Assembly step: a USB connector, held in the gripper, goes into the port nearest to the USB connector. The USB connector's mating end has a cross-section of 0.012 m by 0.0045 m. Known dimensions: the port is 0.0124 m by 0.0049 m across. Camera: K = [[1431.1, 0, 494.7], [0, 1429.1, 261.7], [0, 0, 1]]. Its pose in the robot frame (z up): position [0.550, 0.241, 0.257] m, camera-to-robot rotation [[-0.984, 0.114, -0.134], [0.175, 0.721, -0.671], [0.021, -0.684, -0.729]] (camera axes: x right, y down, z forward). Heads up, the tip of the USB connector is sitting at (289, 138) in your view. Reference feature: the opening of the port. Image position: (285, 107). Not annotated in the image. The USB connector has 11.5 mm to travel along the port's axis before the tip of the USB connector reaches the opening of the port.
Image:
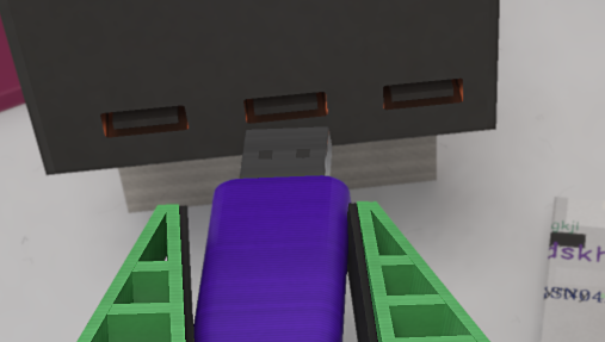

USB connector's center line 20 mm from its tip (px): (278, 238)
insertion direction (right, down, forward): [-0.17, -0.72, 0.67]
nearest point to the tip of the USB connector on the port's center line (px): (292, 158)
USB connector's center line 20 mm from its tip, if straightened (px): (300, 236)
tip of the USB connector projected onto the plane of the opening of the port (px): (283, 87)
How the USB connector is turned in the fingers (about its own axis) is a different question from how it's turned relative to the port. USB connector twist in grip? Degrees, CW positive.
-11°
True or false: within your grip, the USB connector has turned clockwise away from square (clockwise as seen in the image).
False
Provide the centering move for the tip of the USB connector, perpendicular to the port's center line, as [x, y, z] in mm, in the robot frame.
[-0.1, 0.0, -3.9]
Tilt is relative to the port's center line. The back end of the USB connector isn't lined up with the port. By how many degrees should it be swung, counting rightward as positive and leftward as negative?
+9°
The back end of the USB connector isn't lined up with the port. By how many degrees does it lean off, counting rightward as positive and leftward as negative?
-9°
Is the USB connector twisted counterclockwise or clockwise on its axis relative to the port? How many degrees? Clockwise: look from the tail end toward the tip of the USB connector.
counterclockwise, 3°
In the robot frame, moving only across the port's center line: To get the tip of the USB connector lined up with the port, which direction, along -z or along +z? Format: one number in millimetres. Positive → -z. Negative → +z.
+3.9
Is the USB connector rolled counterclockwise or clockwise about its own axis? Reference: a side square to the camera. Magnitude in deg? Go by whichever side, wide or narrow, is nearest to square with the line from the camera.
counterclockwise, 12°
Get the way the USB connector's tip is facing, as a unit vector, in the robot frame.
[-0.15, -0.99, 0.00]
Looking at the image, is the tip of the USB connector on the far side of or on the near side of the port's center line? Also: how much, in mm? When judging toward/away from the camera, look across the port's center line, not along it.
near side, 3.9 mm
